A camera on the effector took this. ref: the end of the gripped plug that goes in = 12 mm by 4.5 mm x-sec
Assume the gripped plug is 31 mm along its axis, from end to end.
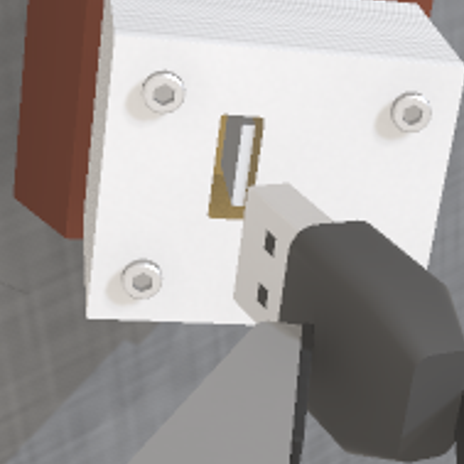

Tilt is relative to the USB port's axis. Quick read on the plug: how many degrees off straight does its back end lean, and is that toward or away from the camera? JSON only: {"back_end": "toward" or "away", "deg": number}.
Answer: {"back_end": "away", "deg": 6.1}
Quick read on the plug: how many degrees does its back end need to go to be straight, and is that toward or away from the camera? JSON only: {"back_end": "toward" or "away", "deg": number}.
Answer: {"back_end": "toward", "deg": 6.1}
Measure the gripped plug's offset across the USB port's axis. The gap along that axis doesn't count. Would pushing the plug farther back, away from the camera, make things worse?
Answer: No
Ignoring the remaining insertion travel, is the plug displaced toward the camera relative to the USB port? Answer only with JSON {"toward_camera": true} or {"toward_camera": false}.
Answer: {"toward_camera": true}
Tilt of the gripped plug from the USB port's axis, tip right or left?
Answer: Left
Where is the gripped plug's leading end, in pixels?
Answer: (260, 241)
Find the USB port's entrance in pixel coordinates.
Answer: (235, 168)
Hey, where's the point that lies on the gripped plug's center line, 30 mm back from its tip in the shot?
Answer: (430, 402)
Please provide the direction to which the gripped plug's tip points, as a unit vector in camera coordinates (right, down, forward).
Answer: [-0.52, -0.37, 0.77]
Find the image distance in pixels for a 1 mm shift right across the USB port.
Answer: 9.3
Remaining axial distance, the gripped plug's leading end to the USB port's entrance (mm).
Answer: 19 mm
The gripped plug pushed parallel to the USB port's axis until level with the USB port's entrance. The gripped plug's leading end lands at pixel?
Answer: (236, 160)
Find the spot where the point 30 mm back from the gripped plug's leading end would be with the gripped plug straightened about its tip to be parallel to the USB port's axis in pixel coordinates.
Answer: (312, 418)
